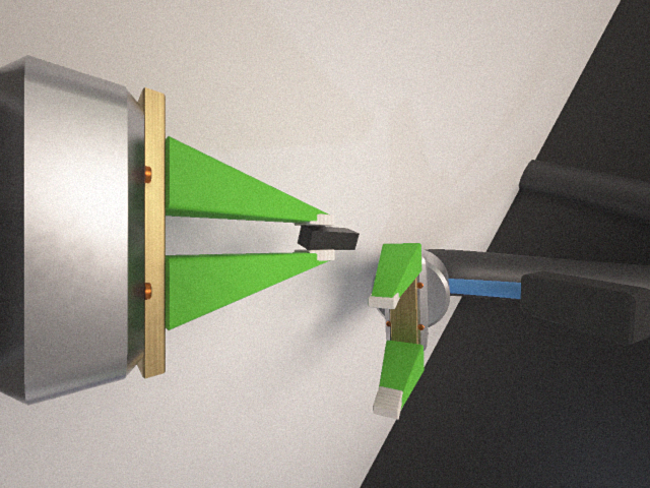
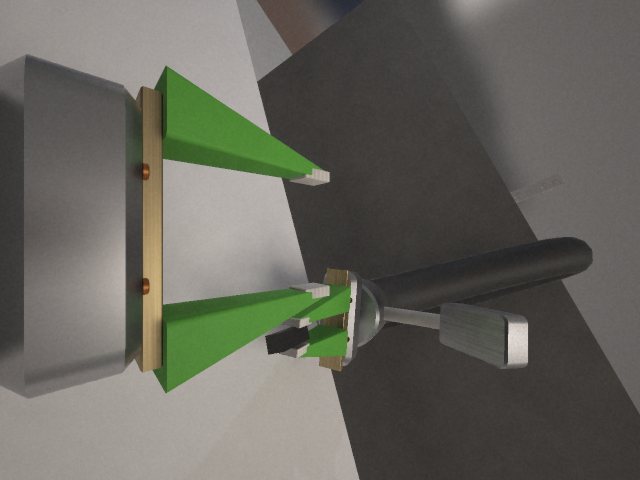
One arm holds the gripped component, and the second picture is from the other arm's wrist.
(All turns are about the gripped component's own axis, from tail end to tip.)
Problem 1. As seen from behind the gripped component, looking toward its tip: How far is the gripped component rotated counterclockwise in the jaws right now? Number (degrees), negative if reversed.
-20
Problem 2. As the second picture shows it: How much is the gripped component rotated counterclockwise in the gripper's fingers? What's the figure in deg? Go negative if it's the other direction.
20
